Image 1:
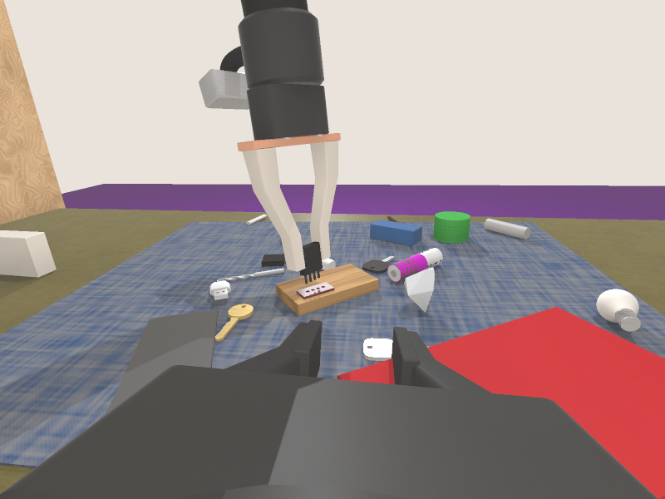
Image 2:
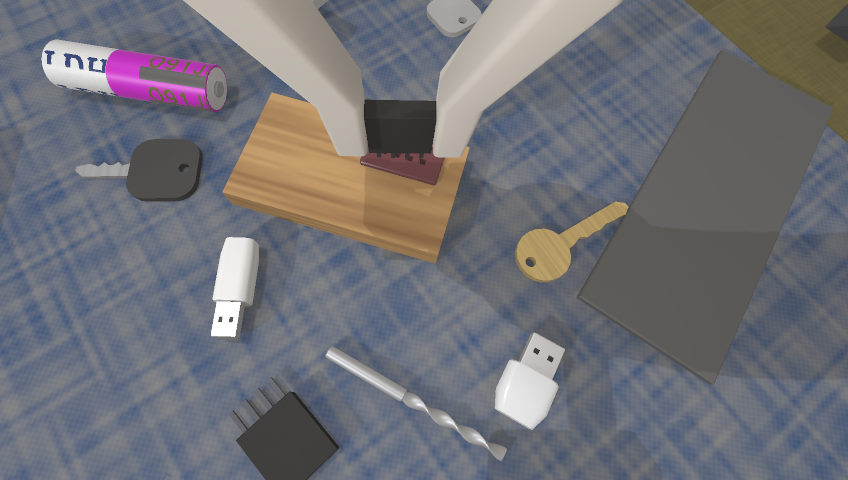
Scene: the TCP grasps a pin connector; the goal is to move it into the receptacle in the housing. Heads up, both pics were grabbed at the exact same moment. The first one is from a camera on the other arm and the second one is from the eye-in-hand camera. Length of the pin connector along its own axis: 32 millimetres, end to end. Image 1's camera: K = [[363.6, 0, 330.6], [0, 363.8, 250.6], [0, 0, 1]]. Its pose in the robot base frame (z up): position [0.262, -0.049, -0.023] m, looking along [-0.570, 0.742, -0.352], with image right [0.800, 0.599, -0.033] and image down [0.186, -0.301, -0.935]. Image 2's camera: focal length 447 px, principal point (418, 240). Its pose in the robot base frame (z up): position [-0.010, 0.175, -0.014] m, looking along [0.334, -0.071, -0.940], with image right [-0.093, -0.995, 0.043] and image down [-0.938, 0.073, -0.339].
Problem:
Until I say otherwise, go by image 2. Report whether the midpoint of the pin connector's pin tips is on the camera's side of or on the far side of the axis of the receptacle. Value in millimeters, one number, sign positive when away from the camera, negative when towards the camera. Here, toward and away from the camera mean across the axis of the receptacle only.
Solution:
-3.9
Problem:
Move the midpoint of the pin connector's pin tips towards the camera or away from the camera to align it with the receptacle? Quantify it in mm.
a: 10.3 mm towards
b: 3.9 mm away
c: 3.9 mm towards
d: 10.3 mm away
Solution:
b
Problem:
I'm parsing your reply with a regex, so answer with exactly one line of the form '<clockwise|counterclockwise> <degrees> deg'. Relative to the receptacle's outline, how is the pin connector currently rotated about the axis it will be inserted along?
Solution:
counterclockwise 17.0 deg
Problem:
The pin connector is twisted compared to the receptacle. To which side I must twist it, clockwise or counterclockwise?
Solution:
Clockwise
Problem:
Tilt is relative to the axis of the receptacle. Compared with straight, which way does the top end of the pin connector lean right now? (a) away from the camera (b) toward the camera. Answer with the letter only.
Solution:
b
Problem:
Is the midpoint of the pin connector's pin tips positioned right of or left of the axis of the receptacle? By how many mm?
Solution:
Left, 1.1 mm
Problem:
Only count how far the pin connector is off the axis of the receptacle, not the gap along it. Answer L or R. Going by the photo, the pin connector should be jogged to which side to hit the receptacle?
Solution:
R
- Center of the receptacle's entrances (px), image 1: (315, 289)
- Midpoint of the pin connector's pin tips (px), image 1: (312, 280)
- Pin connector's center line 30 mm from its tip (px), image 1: (308, 247)
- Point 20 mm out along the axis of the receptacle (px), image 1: (314, 267)
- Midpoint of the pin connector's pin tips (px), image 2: (400, 155)
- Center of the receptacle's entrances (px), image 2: (403, 155)
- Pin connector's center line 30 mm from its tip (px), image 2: (400, 113)
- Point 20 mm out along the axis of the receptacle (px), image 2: (403, 125)
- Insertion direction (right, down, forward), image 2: [-0.04, 0.34, 0.94]
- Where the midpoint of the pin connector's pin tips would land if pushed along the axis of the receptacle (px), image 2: (400, 164)
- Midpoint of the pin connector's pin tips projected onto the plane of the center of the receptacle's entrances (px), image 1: (313, 287)
